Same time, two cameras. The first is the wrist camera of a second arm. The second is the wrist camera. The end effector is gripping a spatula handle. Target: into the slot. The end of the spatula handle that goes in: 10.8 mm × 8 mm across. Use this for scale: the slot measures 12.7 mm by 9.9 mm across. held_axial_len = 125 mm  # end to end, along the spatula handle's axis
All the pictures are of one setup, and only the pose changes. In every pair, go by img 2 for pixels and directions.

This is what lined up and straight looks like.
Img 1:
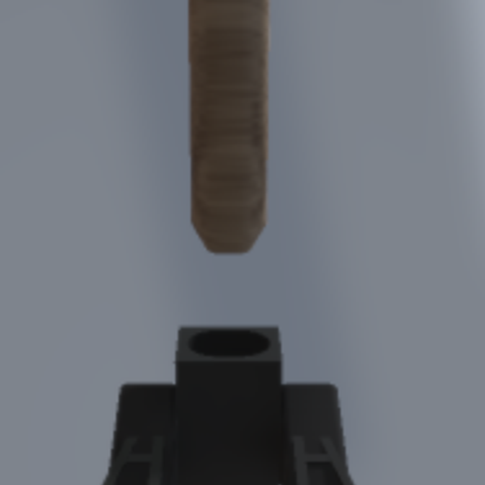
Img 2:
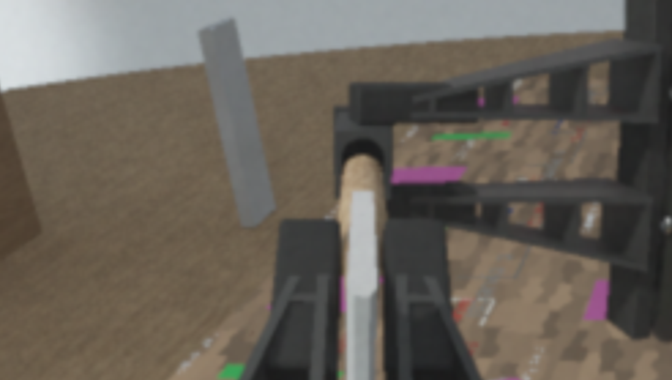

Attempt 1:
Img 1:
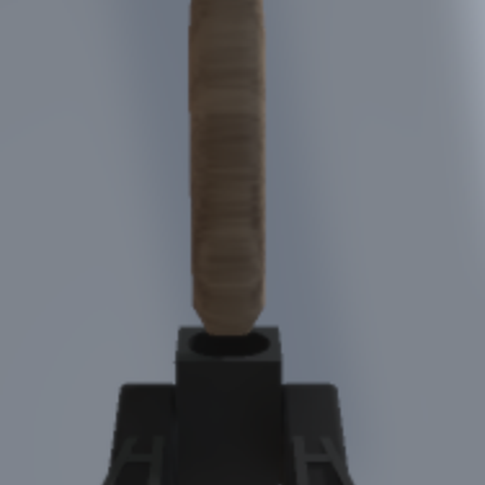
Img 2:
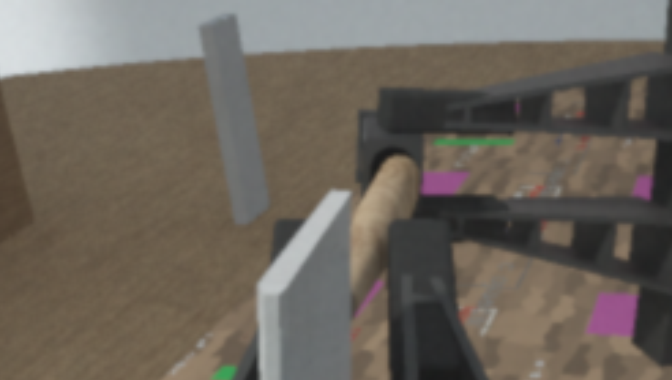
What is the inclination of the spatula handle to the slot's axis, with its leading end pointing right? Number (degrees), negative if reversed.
7

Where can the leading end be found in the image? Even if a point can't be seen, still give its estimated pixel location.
(401, 178)

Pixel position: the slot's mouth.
(392, 175)

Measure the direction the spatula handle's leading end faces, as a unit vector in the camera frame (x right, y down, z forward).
[0.16, -0.29, 0.94]

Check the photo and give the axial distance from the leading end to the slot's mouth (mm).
2.8 mm

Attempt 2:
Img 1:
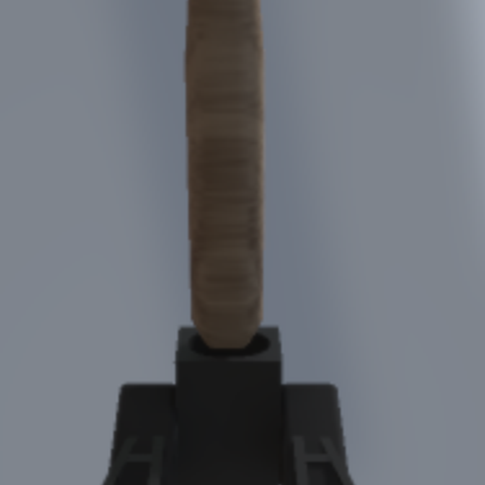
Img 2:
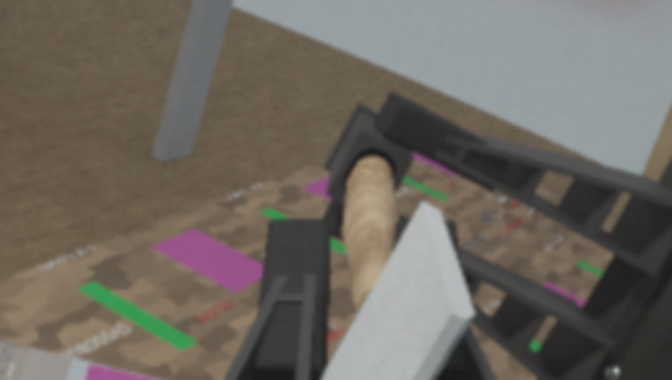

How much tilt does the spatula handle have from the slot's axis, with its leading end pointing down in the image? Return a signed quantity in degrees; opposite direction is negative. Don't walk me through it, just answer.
-1

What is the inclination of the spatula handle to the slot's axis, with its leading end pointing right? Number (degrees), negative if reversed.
0

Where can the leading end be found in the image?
(369, 178)

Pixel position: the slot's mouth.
(369, 177)

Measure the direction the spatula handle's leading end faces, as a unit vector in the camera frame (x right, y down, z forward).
[0.04, -0.30, 0.95]

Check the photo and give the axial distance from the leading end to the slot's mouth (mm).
0.2 mm

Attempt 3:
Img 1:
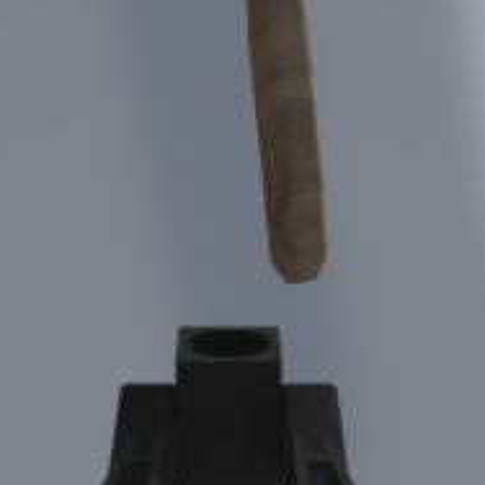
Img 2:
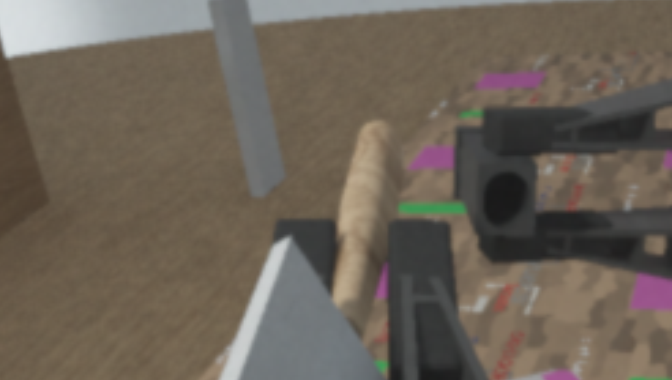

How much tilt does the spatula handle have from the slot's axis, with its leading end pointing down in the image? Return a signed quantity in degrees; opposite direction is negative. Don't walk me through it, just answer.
-6

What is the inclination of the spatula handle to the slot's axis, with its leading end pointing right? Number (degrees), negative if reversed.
4

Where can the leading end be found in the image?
(383, 139)

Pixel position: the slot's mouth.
(506, 200)

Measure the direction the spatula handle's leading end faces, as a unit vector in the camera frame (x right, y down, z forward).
[0.11, -0.43, 0.90]

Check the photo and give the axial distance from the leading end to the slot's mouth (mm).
0.5 mm

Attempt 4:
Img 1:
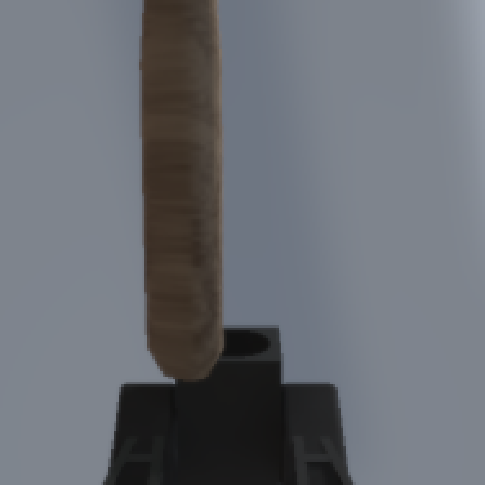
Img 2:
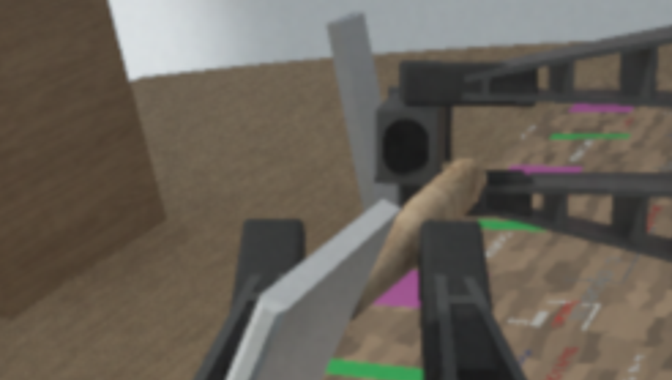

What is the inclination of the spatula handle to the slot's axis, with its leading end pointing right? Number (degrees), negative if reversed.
8

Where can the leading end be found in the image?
(467, 179)

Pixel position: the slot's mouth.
(405, 148)

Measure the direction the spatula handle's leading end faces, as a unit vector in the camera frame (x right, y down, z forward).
[0.32, -0.29, 0.90]

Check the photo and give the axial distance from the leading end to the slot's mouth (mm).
1.3 mm

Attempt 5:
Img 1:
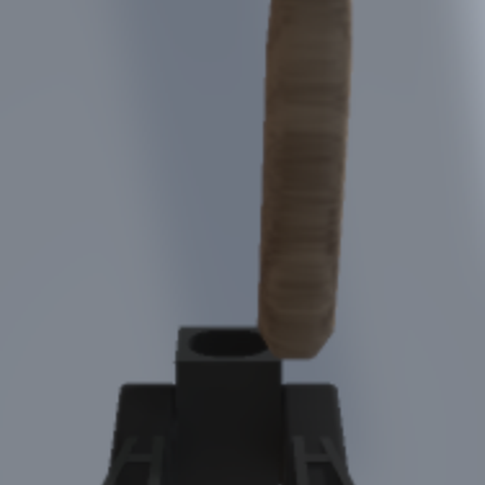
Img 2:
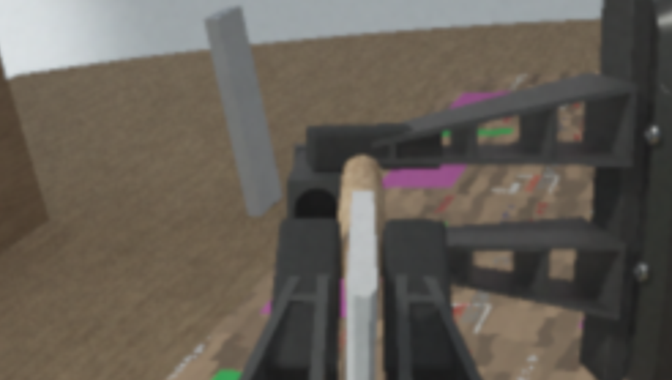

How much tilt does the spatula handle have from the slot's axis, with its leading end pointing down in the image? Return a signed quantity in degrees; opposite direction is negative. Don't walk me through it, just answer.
1

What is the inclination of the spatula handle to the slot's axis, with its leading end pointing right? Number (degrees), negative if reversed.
-1

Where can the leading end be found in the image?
(362, 178)

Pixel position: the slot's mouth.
(316, 216)

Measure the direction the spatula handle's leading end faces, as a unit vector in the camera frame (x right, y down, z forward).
[0.04, -0.30, 0.95]

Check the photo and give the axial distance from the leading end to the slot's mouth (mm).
3.2 mm
